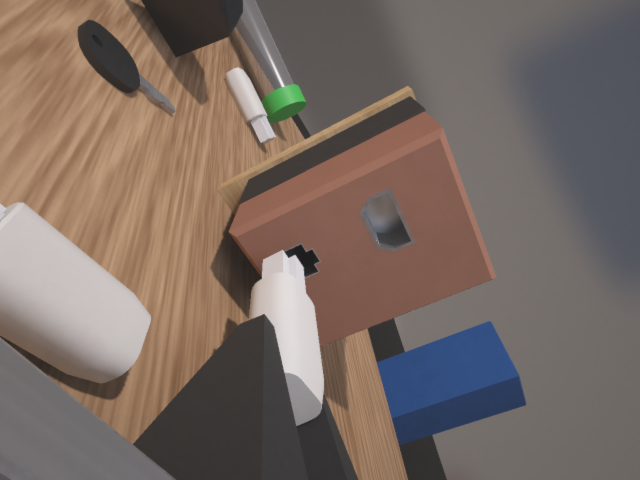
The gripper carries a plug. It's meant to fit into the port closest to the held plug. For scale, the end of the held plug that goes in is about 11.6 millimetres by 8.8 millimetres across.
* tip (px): (282, 268)
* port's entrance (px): (300, 262)
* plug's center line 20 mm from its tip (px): (284, 312)
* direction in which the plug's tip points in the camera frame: [-0.11, -0.49, 0.86]
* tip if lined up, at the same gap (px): (299, 281)
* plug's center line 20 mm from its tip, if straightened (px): (276, 312)
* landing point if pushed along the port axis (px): (285, 249)

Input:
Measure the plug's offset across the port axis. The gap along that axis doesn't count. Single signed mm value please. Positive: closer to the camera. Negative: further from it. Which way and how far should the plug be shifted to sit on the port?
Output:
-4.1

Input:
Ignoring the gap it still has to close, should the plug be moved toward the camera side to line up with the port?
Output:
No

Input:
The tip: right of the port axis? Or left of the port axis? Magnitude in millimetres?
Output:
5.3 mm left

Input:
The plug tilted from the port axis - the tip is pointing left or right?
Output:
left

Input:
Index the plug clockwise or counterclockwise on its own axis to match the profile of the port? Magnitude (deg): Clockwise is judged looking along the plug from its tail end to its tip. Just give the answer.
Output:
0.0°

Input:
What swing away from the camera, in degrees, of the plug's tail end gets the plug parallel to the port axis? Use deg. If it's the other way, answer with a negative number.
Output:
0.9

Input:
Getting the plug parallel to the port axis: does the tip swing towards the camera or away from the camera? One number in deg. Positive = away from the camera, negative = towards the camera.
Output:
-0.9
